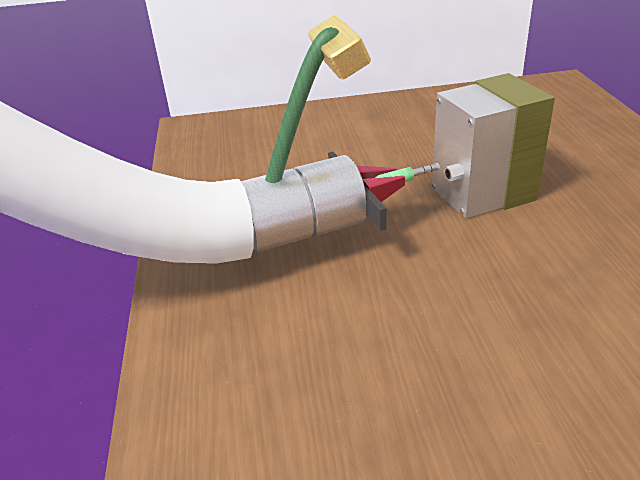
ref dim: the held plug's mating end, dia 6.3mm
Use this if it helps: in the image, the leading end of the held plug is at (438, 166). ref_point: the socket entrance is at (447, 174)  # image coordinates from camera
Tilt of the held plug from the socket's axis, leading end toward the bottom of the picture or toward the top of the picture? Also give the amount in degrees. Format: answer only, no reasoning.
0°
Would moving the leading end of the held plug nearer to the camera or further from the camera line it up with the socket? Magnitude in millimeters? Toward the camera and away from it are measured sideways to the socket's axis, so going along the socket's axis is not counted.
Nearer, 2.1 mm
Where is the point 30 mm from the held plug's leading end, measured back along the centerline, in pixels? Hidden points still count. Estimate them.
(410, 173)
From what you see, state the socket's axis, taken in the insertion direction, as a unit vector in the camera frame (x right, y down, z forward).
[0.93, -0.27, 0.27]
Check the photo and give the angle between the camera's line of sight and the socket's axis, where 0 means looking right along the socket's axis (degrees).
61°
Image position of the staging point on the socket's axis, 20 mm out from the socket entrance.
(429, 179)
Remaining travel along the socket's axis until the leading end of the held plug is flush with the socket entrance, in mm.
5.9 mm
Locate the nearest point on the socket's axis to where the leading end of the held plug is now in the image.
(442, 175)
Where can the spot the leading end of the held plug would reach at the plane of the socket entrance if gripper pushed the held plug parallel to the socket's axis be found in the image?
(444, 164)
